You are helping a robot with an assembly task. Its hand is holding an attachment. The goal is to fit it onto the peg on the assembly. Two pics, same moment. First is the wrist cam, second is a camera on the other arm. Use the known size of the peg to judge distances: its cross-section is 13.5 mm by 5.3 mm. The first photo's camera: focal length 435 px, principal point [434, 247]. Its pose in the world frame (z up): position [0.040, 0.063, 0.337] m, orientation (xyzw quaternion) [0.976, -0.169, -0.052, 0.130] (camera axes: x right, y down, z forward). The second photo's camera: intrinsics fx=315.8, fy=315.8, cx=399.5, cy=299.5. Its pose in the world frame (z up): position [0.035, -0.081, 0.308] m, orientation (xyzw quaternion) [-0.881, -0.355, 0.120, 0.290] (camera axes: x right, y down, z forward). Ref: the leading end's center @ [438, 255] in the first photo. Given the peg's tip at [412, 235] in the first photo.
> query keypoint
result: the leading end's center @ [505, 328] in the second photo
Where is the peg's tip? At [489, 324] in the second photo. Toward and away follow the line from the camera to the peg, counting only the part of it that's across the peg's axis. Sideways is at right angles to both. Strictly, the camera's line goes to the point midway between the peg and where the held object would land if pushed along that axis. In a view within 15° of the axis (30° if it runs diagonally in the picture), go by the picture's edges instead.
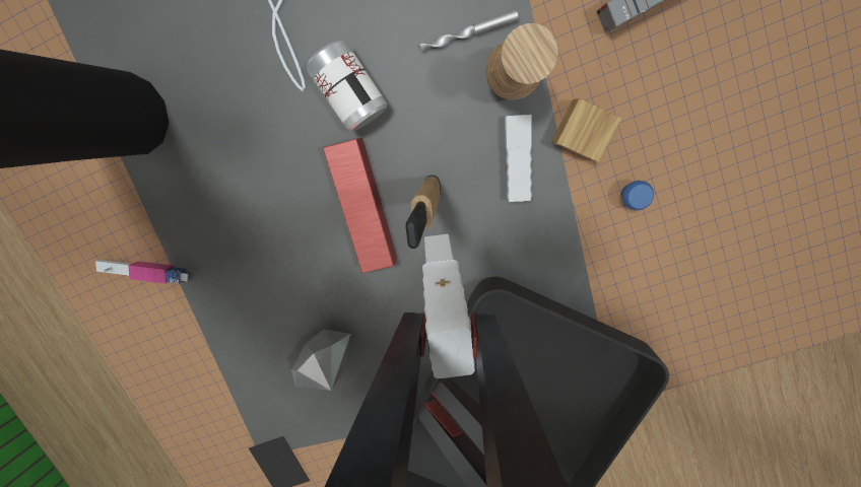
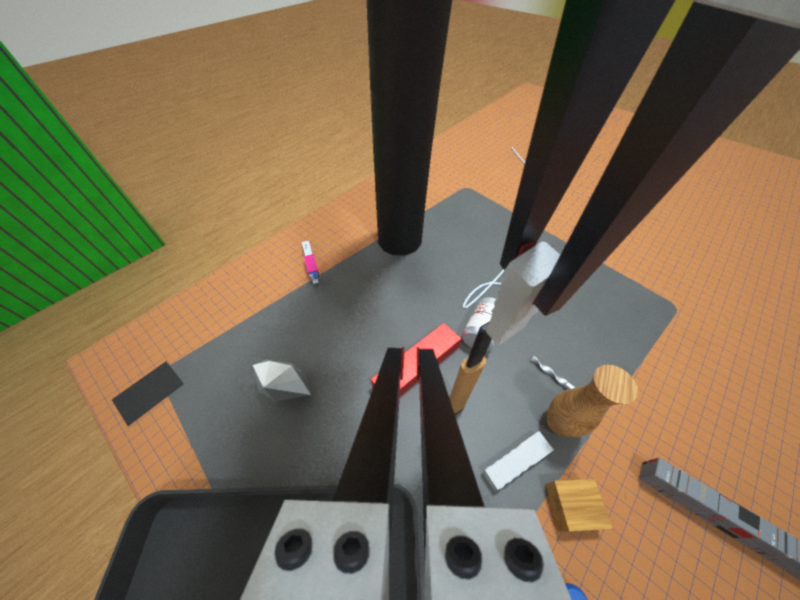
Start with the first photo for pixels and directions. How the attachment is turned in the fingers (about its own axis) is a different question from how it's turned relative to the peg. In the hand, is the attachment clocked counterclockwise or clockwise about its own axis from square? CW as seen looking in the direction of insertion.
counterclockwise
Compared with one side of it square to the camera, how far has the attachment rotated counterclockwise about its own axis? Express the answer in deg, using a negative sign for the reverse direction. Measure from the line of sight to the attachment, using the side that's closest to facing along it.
-0.1
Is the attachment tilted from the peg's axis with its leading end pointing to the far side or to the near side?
near side
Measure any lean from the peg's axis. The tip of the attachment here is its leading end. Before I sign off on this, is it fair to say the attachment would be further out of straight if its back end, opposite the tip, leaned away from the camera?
Yes
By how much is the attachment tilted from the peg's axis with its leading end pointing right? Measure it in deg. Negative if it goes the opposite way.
-8.6
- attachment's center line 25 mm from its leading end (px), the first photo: [442, 286]
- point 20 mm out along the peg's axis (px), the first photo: [406, 247]
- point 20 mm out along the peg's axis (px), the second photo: [498, 304]
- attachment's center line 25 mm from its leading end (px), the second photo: [515, 308]
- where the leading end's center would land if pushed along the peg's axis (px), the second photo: [497, 344]
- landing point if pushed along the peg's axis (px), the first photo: [440, 244]
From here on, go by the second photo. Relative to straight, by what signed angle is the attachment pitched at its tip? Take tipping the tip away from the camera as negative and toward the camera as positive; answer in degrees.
-11.7°
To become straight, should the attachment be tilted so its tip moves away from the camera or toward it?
It should be tilted so its tip moves toward the camera.
